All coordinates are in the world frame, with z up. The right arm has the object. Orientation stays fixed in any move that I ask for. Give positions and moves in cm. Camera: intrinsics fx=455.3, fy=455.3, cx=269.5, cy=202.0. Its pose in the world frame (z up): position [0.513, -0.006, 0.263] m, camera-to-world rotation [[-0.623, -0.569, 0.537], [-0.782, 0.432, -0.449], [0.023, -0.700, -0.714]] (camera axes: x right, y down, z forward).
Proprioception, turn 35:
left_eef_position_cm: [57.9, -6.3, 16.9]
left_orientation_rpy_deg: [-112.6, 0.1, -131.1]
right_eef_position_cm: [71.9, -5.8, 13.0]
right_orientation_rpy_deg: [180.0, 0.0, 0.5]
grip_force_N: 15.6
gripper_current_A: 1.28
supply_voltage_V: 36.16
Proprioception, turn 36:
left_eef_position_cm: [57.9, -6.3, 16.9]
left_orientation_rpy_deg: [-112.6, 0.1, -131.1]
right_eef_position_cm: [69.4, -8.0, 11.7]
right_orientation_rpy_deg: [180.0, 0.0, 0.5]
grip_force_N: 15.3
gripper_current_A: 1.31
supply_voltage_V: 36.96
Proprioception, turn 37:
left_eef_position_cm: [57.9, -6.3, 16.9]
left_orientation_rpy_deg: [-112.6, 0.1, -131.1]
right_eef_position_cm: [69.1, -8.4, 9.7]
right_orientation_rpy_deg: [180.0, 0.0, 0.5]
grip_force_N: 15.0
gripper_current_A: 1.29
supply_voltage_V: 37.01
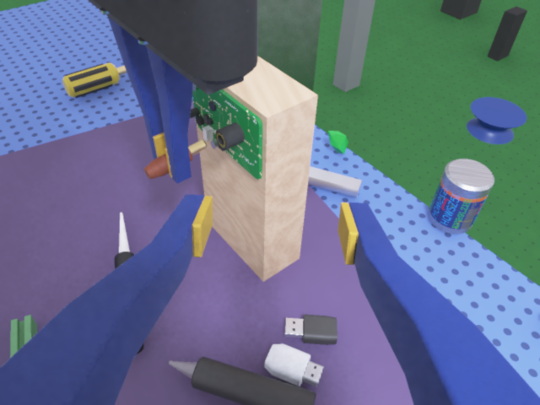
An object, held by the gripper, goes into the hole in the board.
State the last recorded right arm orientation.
[180.0, 0.0, 0.5]

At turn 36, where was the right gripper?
[69.4, -8.0, 11.7]
